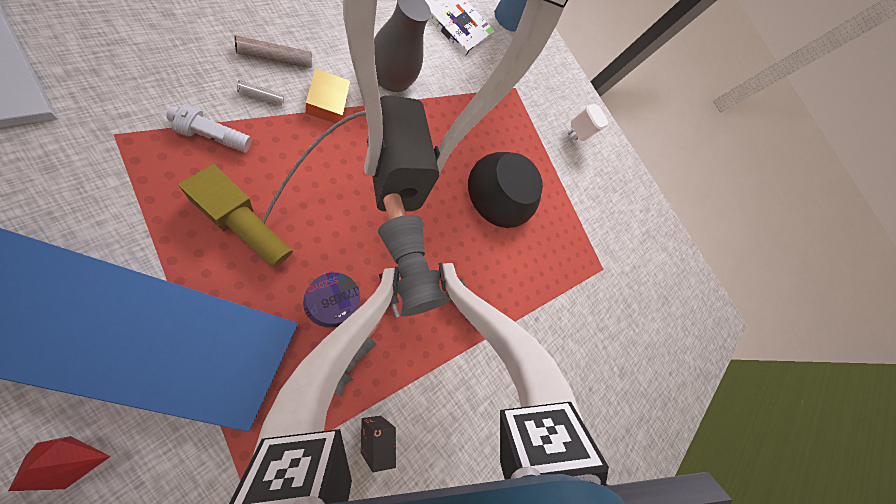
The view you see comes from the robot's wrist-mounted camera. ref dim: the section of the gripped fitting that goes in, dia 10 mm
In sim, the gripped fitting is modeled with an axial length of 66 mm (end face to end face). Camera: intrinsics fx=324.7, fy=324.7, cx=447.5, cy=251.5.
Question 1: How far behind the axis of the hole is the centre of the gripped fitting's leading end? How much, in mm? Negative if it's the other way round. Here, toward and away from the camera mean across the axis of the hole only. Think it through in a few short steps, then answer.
Leading end at (391, 198), hole at (408, 193)
Gap along the axis ≈ 3.9 mm
Pushed straight in, it lands at (390, 192)
Its miss has a component of 3.7 px toward the viewer
Scale that way ≈ 0.89 px/mm
Offset = 3.7 / 0.89 = 4.2 mm
Final answer: -4.2
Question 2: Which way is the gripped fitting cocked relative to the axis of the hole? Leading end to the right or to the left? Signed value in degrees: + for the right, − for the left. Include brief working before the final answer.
Leading end at (391, 198)
50 mm back along its center line: (416, 277)
If it were straight, that would be at (405, 280)
The difference has a component of 10.8 px to the right
At about 1.91 px/mm, that's 10.8 / 1.91 = 5.7 mm
Its back end leans asin(5.7 / 50) = 7° that way, so its leading end points to the left
Final answer: -7
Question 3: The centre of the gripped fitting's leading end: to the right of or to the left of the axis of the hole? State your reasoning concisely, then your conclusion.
Leading end at (391, 198), hole at (408, 193)
Gap along the axis ≈ 3.9 mm
Pushed straight in, it lands at (390, 192)
Its miss has a component of 17.0 px to the left
Scale that way ≈ 1.71 px/mm
Offset = 17.0 / 1.71 = 9.9 mm
Final answer: left
